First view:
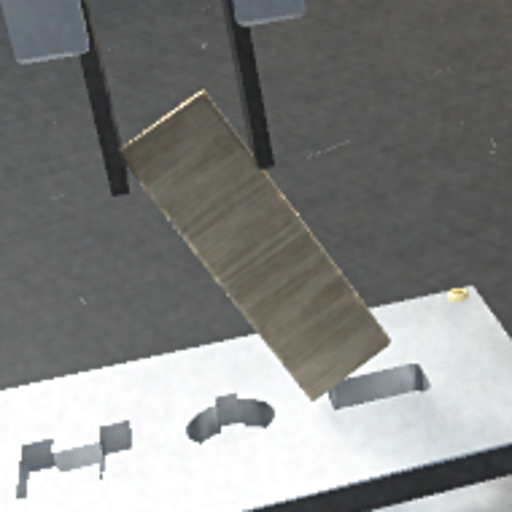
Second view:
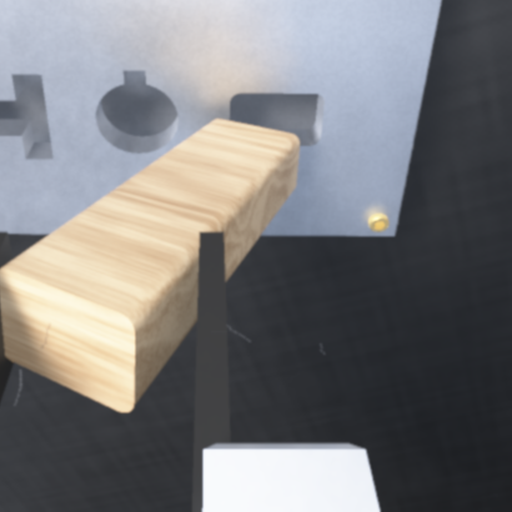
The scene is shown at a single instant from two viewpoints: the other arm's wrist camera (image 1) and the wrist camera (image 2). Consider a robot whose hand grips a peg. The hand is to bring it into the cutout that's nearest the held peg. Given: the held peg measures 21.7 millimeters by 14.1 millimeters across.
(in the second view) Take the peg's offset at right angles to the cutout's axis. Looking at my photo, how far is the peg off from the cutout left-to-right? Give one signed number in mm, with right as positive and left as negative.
-6.7 mm
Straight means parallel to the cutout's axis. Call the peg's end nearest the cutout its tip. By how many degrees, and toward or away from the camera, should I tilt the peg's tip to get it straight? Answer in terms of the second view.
17 degrees, toward the camera.
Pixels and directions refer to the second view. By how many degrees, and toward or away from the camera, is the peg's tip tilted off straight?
17 degrees, away from the camera.
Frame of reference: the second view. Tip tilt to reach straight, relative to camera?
17° toward the camera.
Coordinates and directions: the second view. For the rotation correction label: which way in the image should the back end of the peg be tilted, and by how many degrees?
Right, 23°
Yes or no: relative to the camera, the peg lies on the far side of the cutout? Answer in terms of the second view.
Yes
